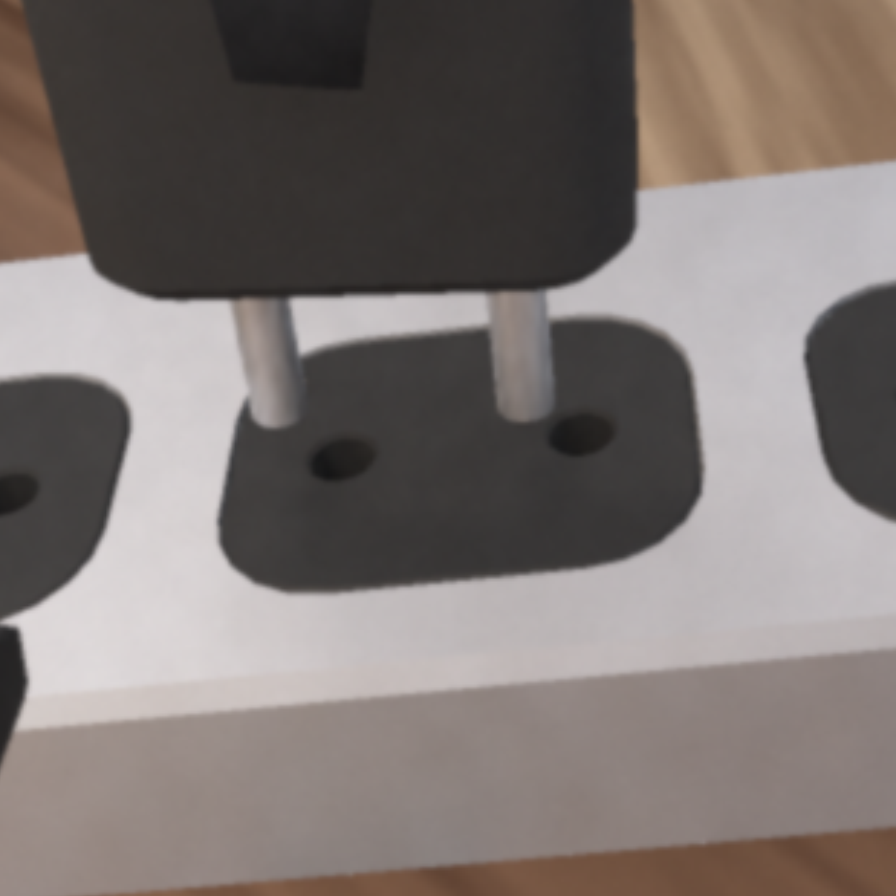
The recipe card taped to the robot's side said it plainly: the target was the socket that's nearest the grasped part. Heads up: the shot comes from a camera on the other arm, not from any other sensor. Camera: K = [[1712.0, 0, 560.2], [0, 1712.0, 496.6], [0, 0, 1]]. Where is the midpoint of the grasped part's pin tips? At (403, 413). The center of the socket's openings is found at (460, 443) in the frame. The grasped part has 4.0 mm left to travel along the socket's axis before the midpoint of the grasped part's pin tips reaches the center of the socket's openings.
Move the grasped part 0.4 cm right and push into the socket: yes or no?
No. Swing the grasped part's rear end 5° left and 5° to the near side, pivoting on its leading end. Roll it 3° counterclockwise, as seen from its rear end. Then make that move, and guide it straight in.
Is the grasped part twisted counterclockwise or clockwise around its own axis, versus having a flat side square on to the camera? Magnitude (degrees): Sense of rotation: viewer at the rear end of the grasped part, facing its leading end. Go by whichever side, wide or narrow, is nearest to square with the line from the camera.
12° clockwise
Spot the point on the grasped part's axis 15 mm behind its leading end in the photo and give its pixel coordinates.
(378, 241)
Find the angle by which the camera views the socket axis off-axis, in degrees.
50
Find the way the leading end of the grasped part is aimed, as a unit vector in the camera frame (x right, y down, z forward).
[0.06, 0.79, 0.61]
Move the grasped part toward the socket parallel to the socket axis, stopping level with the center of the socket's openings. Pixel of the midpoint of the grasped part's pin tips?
(413, 452)
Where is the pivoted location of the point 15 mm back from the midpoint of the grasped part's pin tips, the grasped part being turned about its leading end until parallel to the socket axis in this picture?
(364, 253)
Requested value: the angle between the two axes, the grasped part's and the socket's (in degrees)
7
